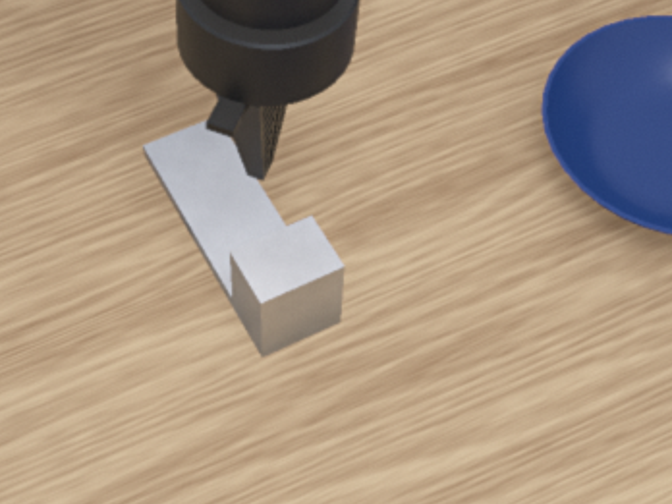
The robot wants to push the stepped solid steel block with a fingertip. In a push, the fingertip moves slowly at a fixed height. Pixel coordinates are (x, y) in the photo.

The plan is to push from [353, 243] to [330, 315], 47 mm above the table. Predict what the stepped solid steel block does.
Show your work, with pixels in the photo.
In the photo, it goes mostly down.
The center of mass is at [263, 257]. Projected to the push's height, it's at [262, 231].
The push's line passes right of the center of mass.
Pushing down, right of the center of mass, turns it clockwise.
Answer: It slides, and turns clockwise by about 10° (seen from above).
